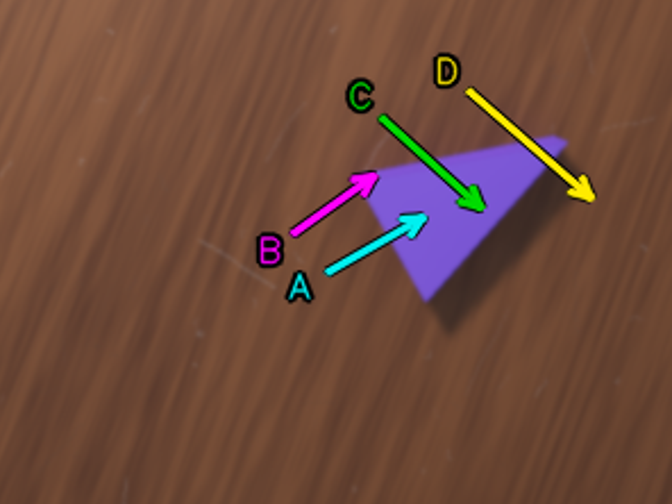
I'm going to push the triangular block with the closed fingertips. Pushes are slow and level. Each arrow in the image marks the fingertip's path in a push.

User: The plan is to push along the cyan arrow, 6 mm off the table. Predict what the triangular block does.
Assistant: It slides along with almost no turn.

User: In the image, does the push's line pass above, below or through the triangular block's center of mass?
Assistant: Through it

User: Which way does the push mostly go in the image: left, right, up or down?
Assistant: right

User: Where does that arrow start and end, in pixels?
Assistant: From (328, 271) to (422, 218)
